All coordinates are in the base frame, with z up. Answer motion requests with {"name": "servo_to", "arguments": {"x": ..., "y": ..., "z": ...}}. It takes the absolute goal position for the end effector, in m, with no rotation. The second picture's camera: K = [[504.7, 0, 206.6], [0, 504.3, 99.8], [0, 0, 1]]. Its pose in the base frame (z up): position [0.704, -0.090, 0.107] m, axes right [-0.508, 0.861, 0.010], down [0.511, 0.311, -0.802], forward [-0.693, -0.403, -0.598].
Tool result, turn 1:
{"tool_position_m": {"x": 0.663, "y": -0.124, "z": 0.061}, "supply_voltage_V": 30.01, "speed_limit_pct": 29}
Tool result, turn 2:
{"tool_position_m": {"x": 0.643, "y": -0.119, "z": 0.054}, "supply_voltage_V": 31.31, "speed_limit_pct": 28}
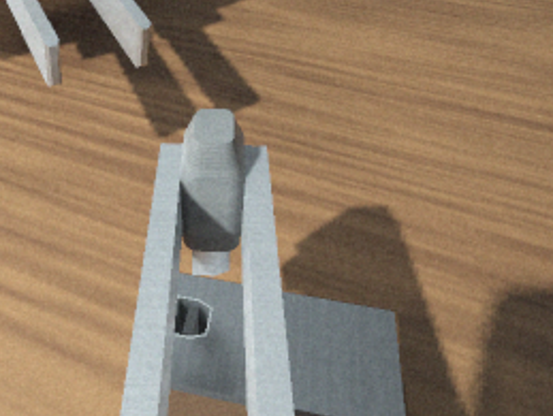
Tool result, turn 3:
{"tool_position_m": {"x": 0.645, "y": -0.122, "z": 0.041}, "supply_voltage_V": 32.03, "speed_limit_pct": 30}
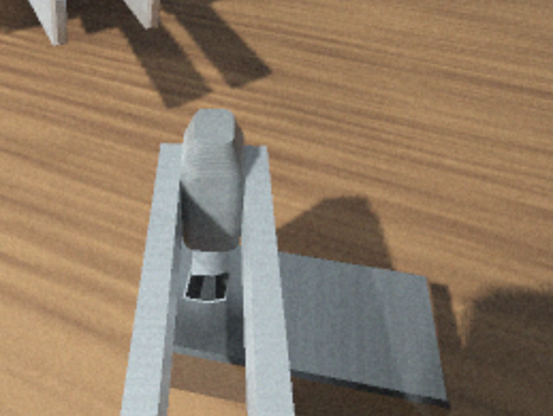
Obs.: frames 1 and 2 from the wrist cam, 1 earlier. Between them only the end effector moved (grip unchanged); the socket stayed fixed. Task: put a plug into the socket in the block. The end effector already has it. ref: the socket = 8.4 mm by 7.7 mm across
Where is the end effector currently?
{"x": 0.645, "y": -0.122, "z": 0.041}
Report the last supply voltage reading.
32.03 V
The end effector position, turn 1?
{"x": 0.663, "y": -0.124, "z": 0.061}
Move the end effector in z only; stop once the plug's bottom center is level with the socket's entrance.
{"name": "servo_to", "arguments": {"x": 0.645, "y": -0.122, "z": 0.037}}
